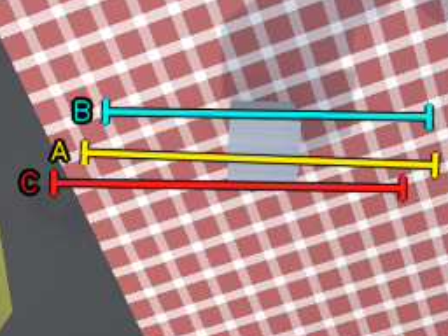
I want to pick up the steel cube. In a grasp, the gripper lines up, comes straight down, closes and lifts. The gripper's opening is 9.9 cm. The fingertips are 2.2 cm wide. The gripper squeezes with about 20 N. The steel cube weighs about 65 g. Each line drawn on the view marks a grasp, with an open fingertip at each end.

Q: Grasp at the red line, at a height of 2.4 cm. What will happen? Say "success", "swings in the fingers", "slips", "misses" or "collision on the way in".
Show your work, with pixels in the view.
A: Open fingertips: (53, 182) and (402, 188)
Way in: clear.
Between the pads: nothing. They close 0.4 cm short of it.
Answer: misses
